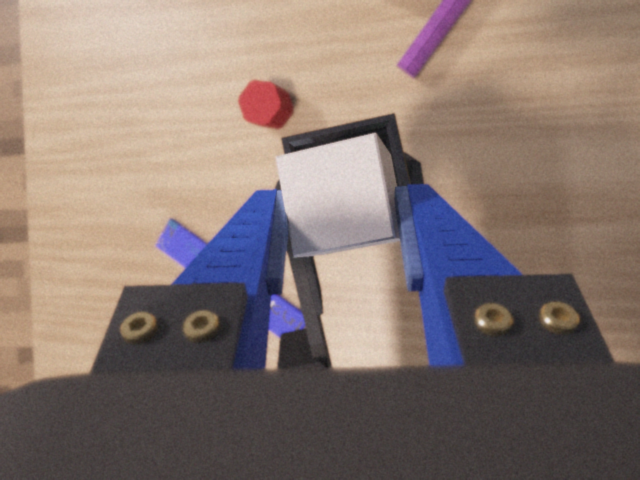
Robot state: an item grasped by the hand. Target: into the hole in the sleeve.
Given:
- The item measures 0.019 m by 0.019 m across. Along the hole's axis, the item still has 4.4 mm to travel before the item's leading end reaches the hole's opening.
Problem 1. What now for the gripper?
Tilt the item's rear end 12° to the right and 3° toward the top of the picture, pivoting on its leading end. Move the item 2 mm to the left and 6 mm toward the top of the picture. Then guide it straight in.
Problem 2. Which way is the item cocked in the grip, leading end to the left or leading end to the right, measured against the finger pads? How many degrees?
12° right
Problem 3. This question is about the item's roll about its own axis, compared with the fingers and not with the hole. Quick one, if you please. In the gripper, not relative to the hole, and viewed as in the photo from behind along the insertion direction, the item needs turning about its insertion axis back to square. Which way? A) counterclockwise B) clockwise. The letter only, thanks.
B
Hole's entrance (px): (349, 181)
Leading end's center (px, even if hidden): (357, 205)
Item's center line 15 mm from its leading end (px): (343, 200)
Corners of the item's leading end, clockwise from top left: (311, 175), (389, 157), (404, 238), (325, 252)
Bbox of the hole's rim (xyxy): [293, 125, 407, 237]
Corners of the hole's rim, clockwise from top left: (293, 145), (386, 125), (407, 217), (313, 237)
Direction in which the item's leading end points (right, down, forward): [0.24, 0.01, 0.97]
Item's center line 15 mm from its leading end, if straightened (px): (359, 196)
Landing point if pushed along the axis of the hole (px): (356, 208)
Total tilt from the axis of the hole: 12°
